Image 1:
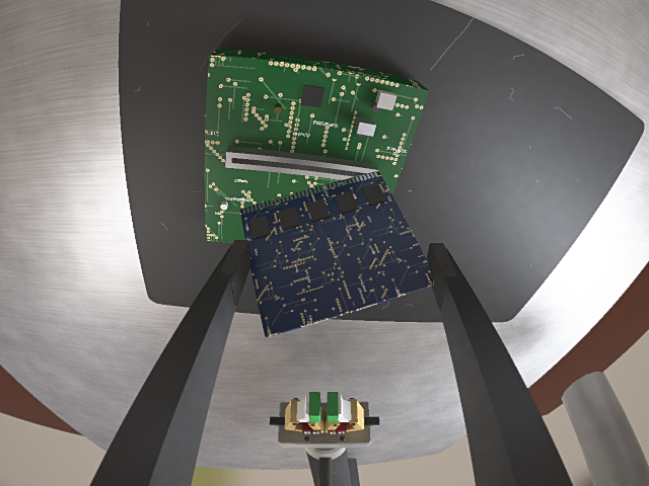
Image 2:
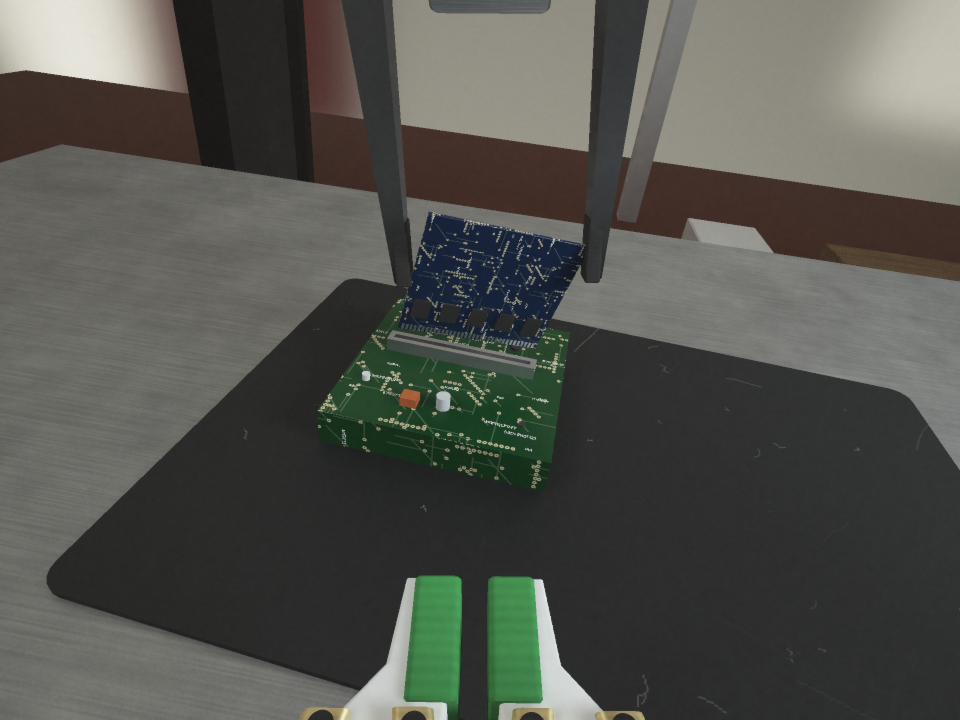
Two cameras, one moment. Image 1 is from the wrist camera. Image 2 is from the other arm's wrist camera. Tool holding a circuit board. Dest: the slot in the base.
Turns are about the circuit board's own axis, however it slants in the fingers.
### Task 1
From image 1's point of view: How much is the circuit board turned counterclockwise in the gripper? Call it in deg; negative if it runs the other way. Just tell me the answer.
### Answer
4

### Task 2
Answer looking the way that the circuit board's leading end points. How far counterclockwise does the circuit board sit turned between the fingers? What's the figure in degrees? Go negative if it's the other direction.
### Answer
4
